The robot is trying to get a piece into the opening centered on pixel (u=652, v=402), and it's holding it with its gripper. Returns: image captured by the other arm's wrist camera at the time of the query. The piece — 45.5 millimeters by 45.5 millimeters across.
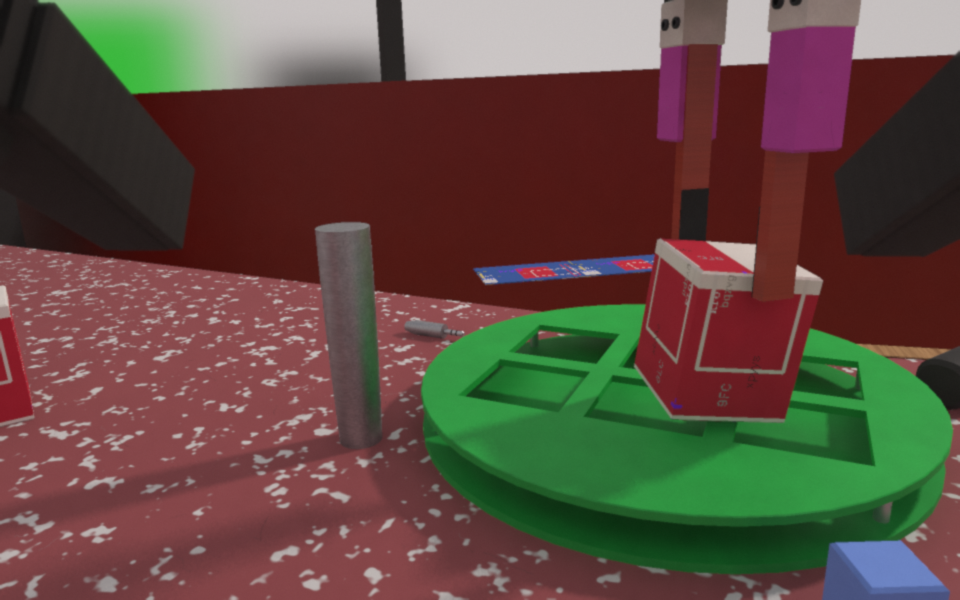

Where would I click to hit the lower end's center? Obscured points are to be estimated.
(703, 394)
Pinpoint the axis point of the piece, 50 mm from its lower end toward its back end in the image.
(729, 280)
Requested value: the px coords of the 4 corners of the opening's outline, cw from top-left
(612, 374), (717, 389), (702, 437), (583, 416)
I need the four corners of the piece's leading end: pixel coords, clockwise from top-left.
(636, 369), (730, 373), (780, 423), (672, 419)
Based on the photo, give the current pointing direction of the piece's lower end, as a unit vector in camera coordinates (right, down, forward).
[-0.09, 0.94, 0.34]
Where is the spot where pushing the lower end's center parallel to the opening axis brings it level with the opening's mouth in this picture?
(703, 403)
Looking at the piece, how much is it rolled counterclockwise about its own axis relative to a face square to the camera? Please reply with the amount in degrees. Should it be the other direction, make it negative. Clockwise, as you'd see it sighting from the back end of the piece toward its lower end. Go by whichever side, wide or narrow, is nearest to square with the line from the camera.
28
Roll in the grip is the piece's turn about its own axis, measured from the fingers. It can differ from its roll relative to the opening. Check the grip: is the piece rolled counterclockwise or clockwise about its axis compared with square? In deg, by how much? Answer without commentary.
clockwise, 10°
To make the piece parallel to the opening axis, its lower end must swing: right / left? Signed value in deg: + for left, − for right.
-8
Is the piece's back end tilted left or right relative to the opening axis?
right
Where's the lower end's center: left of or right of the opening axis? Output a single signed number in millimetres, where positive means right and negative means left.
20.1
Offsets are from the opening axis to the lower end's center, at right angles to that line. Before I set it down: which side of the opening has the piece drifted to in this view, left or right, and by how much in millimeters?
Right, 20.1 millimeters
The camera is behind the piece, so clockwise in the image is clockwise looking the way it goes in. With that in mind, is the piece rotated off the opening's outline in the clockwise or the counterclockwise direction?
It's rotated off in the counterclockwise direction.
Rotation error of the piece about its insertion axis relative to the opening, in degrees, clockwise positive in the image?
-31
